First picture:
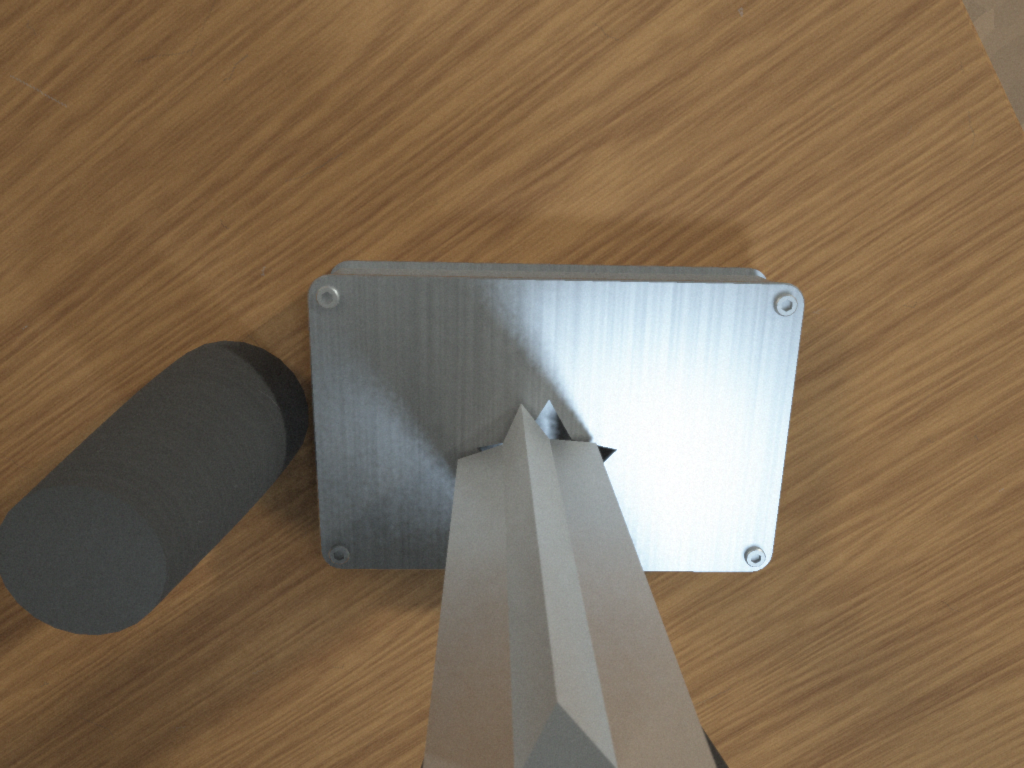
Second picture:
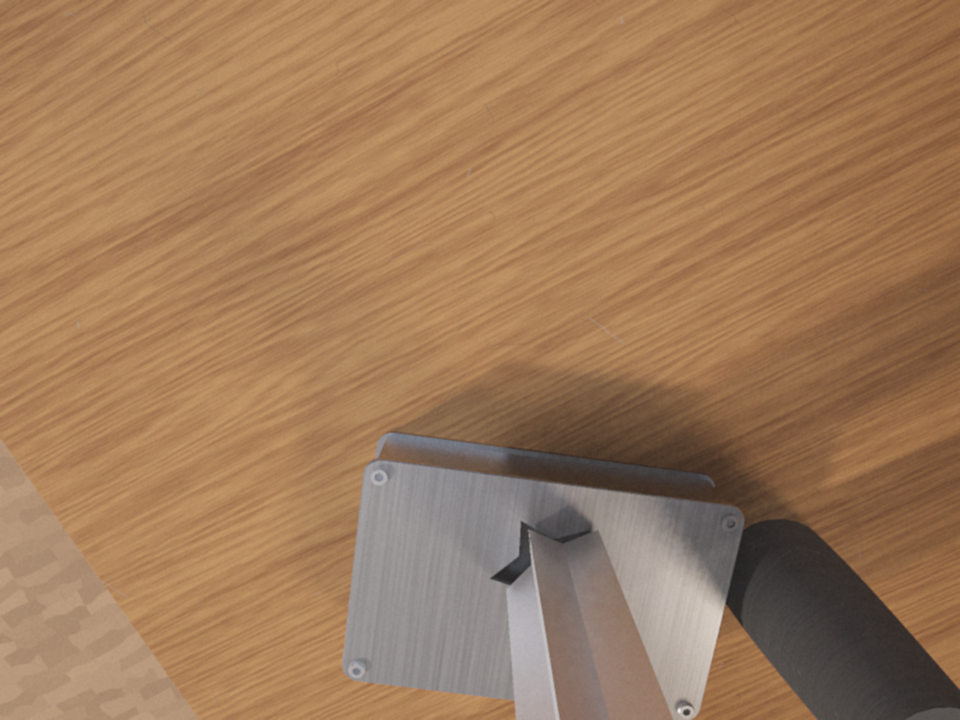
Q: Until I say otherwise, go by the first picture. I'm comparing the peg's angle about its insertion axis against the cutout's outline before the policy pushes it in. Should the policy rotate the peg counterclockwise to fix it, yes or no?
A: No.
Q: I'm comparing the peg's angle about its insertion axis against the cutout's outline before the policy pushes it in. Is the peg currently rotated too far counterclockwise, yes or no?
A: Yes.
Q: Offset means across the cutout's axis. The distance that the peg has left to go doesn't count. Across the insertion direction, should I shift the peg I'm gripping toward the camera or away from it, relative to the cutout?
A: I should shift it away from the camera.
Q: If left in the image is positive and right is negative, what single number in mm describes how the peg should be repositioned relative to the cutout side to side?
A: -4.6 mm
